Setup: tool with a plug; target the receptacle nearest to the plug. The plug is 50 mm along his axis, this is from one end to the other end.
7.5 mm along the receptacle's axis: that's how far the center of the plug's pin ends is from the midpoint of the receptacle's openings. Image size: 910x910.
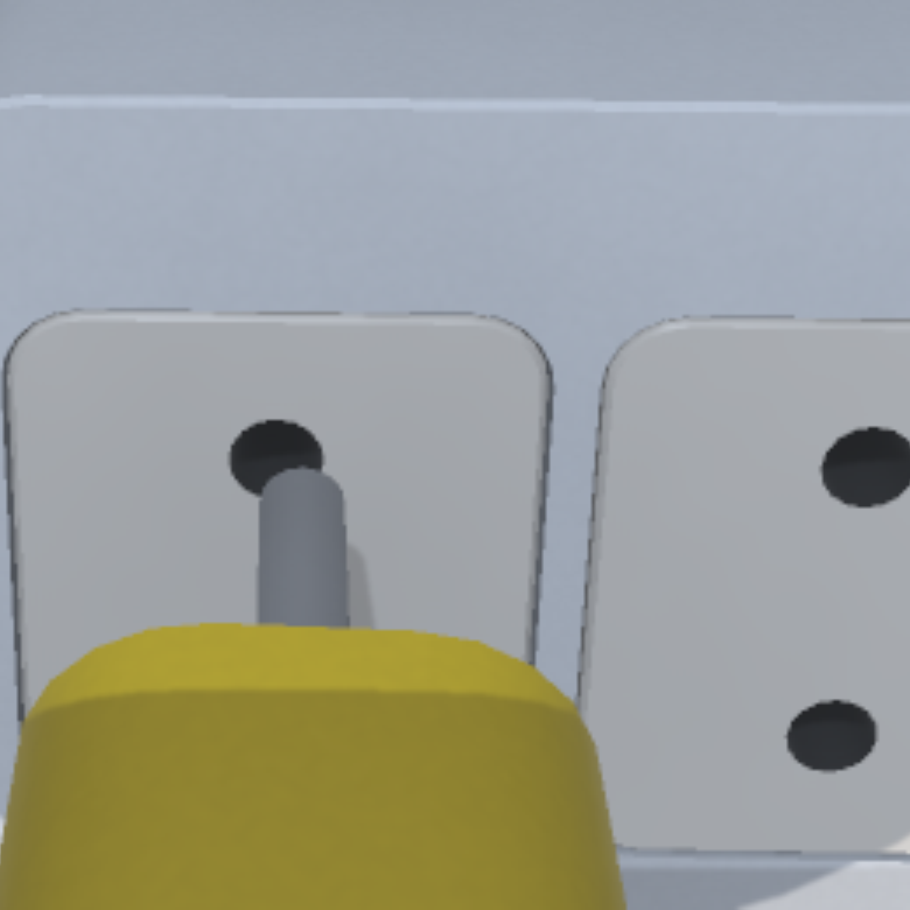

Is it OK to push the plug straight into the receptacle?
Not yet. Tilt the plug's rear end 2° towards the camera, pivoting on its tip. Move the plug 1.1 mm left and 3.3 mm away from the camera. Then push it straight in.
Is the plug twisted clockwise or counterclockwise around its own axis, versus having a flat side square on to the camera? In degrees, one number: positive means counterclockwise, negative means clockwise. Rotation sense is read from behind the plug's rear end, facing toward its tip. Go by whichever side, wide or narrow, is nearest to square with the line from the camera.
-2
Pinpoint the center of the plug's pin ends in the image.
(294, 639)
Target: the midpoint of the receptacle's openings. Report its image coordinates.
(275, 597)
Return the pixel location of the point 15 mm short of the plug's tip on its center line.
(295, 868)
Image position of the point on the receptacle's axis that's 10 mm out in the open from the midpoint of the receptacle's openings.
(274, 721)
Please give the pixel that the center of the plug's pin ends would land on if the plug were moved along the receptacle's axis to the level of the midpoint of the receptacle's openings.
(294, 550)
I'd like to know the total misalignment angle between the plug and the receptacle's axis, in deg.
2°
